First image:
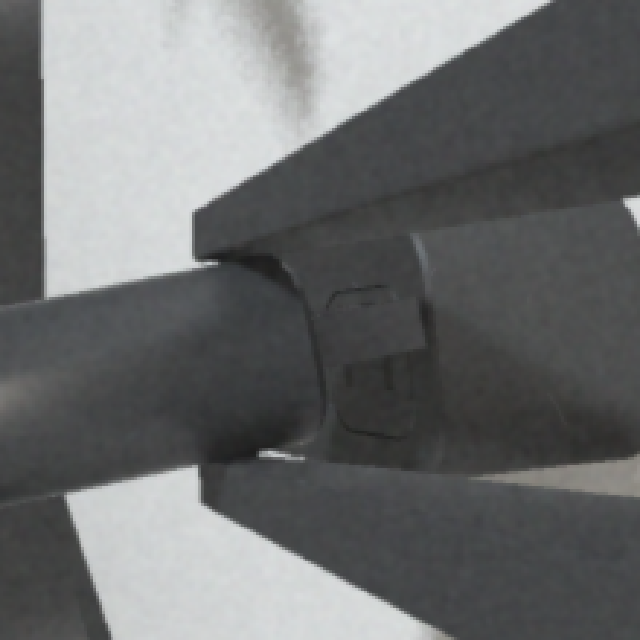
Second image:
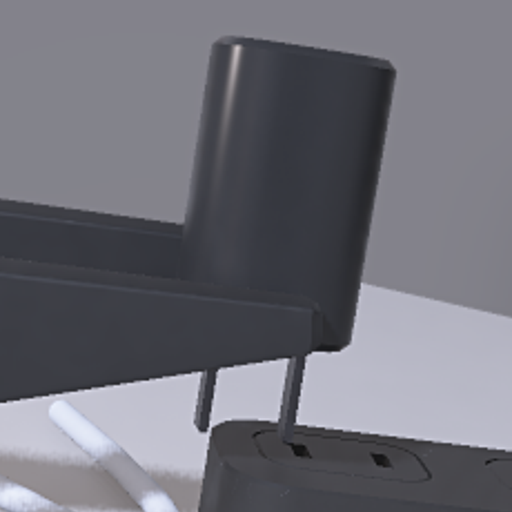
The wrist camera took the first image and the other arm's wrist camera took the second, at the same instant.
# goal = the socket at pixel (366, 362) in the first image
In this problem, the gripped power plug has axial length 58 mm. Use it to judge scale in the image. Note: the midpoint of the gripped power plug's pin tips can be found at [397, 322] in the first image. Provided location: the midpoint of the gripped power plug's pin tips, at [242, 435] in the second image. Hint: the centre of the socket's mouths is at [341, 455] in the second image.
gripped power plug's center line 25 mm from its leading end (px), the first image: [208, 362]
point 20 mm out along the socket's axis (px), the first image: [229, 378]
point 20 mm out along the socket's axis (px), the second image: [363, 329]
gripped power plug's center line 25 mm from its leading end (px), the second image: [268, 270]
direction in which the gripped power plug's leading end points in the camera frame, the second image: [-0.15, 0.98, 0.15]
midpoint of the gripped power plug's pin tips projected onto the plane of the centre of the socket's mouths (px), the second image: [239, 452]
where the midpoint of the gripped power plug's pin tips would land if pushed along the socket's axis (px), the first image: [418, 320]

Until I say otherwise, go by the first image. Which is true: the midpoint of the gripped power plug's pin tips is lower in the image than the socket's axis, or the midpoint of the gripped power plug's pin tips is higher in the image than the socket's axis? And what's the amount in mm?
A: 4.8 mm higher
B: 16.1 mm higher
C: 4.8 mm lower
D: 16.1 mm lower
A

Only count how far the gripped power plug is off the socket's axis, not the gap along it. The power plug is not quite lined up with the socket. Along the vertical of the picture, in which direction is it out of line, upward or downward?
Upward

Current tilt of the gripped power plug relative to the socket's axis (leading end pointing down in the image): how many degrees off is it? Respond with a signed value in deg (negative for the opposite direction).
-5

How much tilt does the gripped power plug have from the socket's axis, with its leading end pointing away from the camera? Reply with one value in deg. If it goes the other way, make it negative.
-1

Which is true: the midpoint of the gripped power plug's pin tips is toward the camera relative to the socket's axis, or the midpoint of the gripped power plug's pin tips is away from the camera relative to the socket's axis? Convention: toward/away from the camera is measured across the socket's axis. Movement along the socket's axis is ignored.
toward

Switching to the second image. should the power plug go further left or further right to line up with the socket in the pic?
further right

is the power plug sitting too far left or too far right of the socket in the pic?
too far left
